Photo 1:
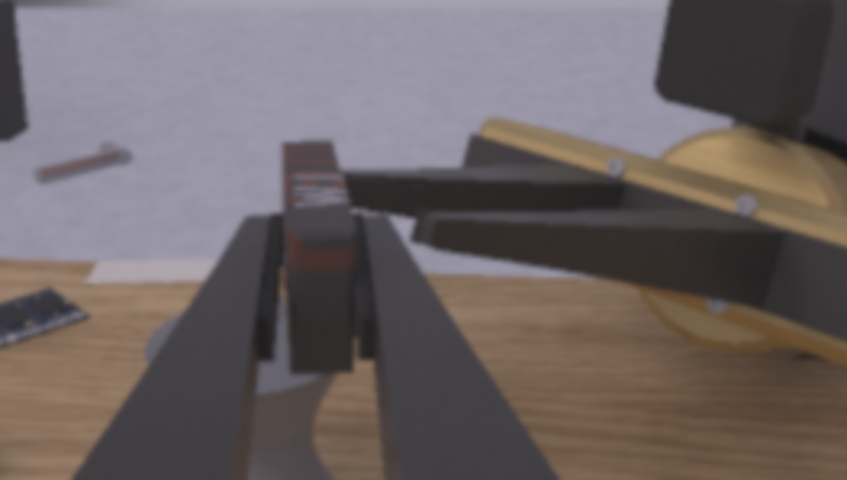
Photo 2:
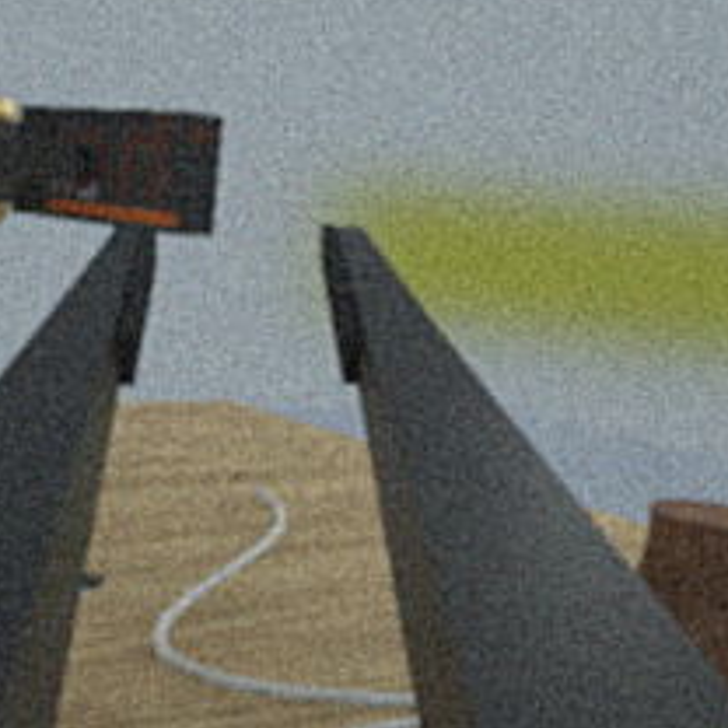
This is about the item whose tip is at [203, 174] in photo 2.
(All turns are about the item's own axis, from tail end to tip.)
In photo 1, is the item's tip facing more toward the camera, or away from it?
away
